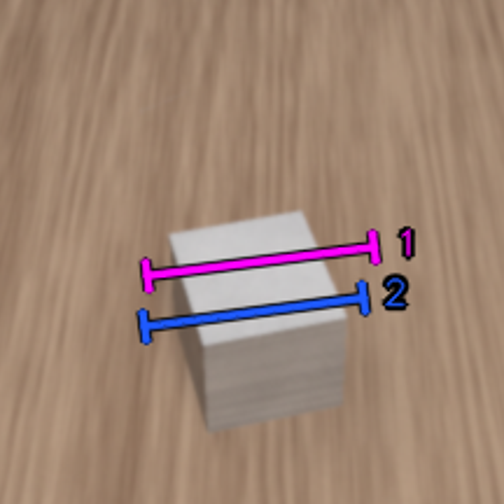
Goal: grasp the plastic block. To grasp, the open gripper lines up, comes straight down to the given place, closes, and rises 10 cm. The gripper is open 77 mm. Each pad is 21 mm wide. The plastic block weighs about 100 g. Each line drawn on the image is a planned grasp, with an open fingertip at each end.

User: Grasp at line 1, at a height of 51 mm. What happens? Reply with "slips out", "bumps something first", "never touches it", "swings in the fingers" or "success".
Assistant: never touches it
